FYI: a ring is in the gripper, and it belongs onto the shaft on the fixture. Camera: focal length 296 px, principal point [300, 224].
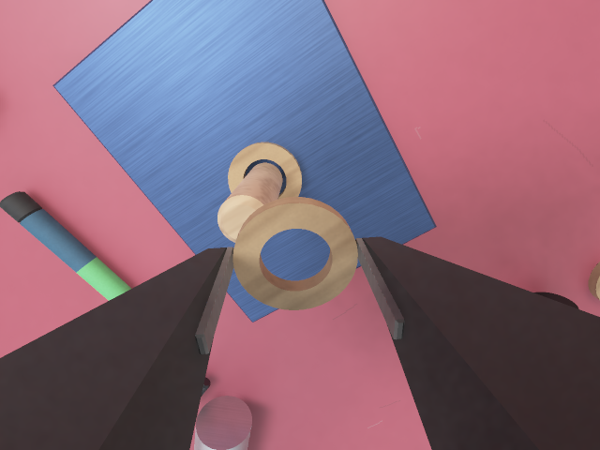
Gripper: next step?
Tilt the ring's back end 4° left and 3° towards the camera, pivoting on its leading end. Move the ring 15 mm left and 2 mm towards the camera. Then guide it straight on.
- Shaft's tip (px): [242, 223]
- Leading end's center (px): [295, 252]
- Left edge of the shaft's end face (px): [223, 218]
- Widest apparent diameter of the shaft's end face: 40 px
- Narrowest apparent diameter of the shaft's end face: 36 px
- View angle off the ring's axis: 30°
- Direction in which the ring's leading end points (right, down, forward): [-0.05, -0.43, 0.90]
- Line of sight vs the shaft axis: 24°
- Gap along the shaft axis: 3 mm
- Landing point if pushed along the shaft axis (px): [295, 246]
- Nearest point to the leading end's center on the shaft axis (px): [239, 228]
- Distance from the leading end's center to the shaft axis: 15 mm
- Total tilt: 5°
